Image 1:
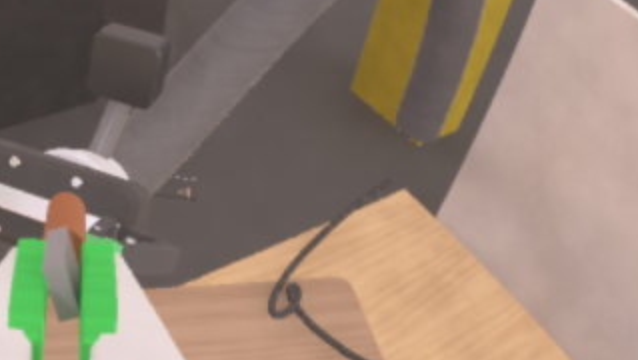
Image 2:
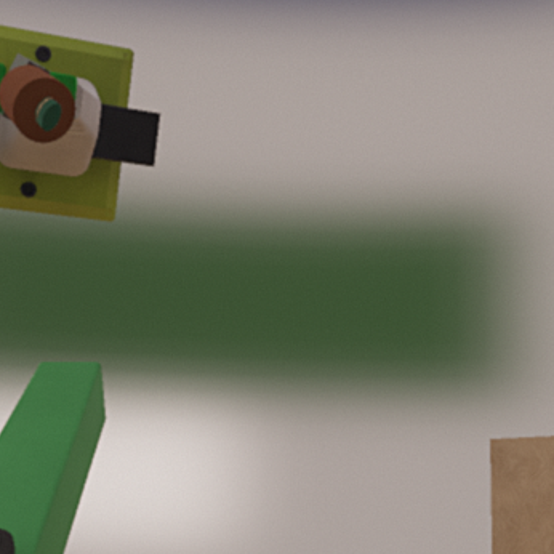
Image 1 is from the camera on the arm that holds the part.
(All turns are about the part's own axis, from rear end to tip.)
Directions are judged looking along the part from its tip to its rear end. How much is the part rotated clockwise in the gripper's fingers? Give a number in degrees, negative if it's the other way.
18
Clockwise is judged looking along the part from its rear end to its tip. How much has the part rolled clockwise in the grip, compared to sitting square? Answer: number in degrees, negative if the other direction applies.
-18
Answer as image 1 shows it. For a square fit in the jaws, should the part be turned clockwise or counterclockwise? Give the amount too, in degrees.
18 degrees clockwise
